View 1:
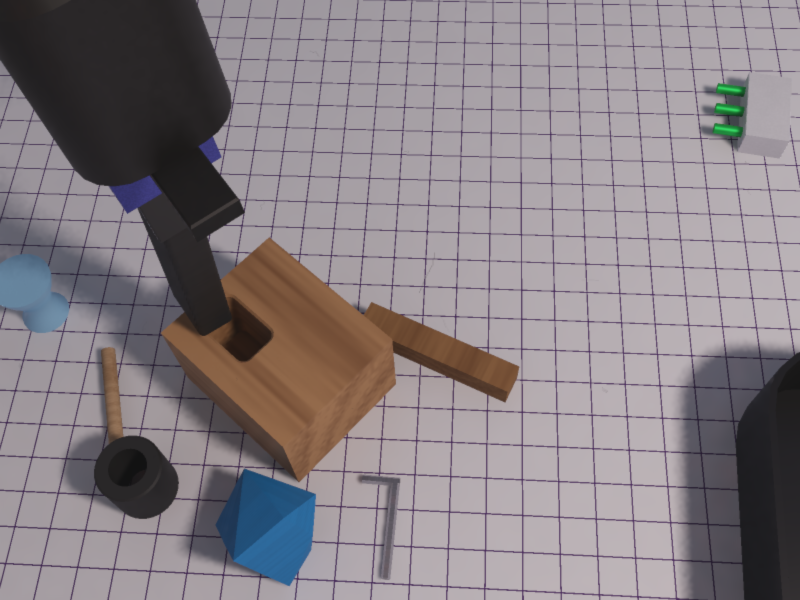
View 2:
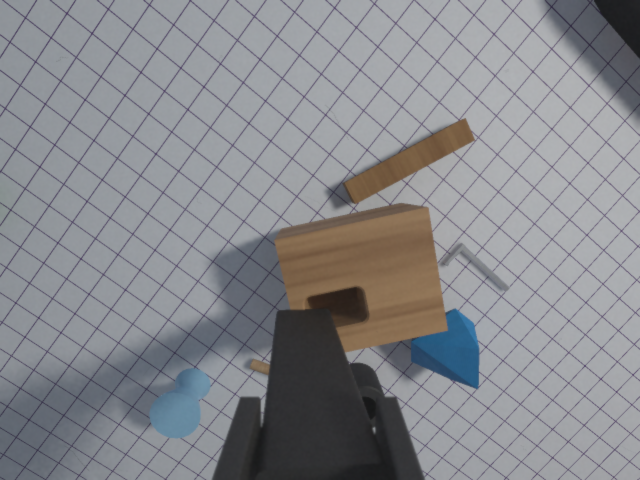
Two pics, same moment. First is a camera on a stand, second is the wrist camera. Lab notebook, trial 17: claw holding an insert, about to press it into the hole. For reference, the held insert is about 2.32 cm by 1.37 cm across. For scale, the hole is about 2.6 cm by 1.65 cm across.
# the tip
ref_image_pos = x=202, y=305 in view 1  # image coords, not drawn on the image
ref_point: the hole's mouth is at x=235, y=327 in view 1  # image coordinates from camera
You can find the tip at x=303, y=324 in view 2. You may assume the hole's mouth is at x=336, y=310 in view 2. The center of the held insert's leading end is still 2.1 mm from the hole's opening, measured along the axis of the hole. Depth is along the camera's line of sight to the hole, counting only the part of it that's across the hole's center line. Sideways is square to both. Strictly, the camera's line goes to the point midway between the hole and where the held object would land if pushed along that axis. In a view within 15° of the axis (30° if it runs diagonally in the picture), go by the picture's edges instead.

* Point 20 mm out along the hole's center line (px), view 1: x=224, y=303
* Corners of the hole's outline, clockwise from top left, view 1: x=195, y=321, x=228, y=292, x=275, y=333, x=242, y=364
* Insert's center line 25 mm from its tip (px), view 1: x=190, y=273
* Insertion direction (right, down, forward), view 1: [0.03, 0.46, 0.89]
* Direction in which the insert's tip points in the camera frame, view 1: [-0.03, 0.46, 0.89]
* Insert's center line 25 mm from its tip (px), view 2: x=306, y=347
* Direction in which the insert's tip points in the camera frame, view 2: [-0.08, -0.12, 0.99]
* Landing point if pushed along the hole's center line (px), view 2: x=303, y=322
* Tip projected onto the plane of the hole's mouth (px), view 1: x=203, y=308

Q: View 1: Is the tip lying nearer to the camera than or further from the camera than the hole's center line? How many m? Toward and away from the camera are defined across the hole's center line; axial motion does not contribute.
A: Further, 0.0132 m

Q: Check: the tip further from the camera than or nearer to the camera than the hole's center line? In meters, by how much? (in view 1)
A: Further, 0.0132 m

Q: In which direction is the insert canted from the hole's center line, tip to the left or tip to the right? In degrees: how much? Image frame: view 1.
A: Left, 3 deg

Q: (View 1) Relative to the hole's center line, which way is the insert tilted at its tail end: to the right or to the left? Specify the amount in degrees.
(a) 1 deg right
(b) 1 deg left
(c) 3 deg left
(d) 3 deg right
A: d

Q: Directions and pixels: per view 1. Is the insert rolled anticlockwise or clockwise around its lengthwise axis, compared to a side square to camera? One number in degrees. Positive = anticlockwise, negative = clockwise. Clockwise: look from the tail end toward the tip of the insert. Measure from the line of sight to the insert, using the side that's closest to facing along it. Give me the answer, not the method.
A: +13

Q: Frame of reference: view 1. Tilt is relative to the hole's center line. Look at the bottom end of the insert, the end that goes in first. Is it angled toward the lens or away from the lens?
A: away

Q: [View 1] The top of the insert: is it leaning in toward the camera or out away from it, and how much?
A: In toward the camera, 2 degrees

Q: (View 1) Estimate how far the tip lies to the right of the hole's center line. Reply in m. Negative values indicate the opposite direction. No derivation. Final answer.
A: -0.0076

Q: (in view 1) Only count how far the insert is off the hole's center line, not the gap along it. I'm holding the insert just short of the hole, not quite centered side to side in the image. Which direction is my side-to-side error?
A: Leftward.

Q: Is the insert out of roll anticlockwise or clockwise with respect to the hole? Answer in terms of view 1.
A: Clockwise

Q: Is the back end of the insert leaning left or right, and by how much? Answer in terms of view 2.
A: Right, 3°
